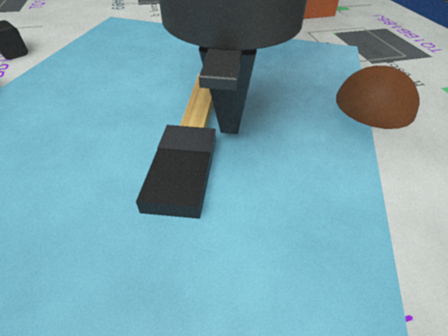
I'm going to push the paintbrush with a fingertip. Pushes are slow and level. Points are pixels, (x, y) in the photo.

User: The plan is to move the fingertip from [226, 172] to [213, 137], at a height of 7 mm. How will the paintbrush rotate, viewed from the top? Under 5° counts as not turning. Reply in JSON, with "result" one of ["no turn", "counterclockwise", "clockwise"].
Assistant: {"result": "no turn"}
